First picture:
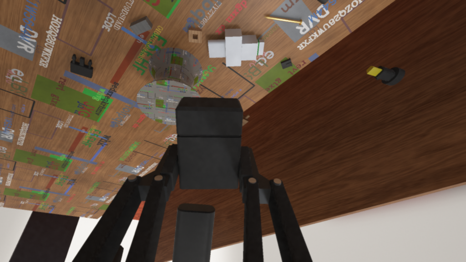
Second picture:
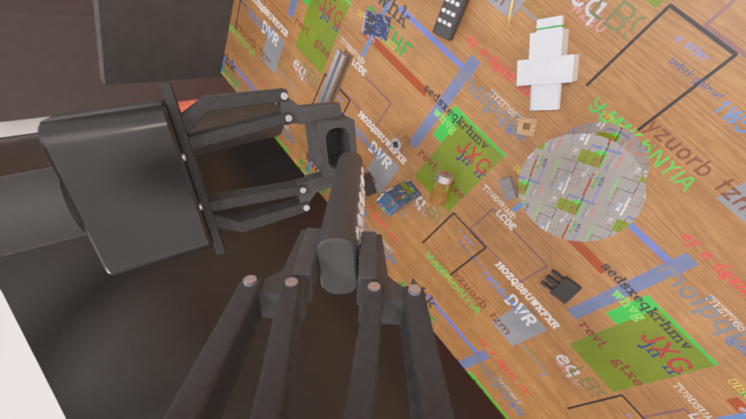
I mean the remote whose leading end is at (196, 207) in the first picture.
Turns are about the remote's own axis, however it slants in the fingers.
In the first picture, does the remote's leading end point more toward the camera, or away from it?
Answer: Toward
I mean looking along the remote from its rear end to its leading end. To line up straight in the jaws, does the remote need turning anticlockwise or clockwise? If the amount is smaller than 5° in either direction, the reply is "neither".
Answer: Clockwise
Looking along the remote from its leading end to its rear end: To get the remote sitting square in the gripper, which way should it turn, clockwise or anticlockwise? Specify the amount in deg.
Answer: 6.9° anticlockwise
